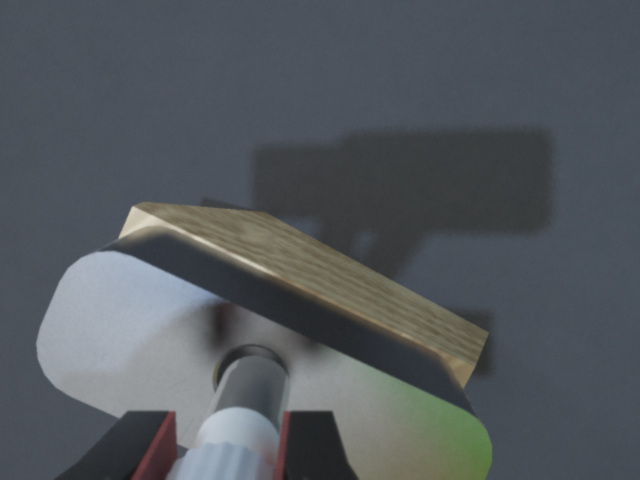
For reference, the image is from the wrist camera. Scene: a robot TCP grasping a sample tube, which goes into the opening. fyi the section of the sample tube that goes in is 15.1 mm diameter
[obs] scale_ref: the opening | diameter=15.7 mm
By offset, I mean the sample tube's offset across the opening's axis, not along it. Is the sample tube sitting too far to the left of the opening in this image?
No

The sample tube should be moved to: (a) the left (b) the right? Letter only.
a

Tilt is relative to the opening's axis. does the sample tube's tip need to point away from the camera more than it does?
yes
